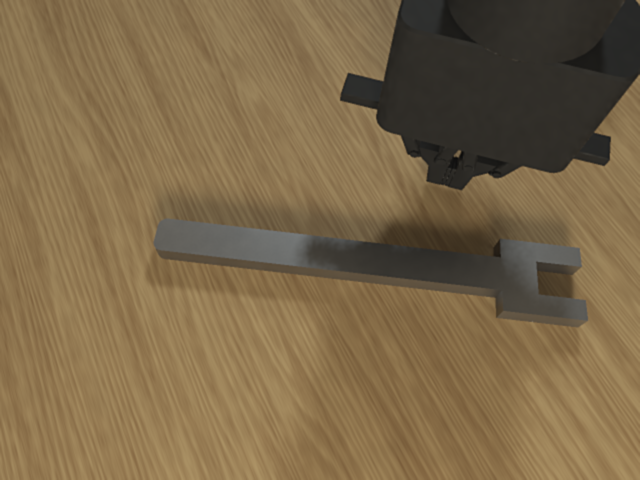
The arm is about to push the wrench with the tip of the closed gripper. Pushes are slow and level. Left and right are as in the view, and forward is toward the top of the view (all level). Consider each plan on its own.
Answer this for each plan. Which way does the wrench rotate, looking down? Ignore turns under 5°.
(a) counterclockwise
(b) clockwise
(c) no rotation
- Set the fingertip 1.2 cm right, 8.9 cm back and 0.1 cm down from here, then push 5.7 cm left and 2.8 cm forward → c
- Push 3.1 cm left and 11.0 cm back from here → b
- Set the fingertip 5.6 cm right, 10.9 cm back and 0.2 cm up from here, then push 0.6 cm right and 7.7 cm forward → a
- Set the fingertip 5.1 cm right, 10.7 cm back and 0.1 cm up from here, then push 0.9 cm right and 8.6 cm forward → a
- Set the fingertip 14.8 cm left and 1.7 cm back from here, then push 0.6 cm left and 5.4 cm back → a
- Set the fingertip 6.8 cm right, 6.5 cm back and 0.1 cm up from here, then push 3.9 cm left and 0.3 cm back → c
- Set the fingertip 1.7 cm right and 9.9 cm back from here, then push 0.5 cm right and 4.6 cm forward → a
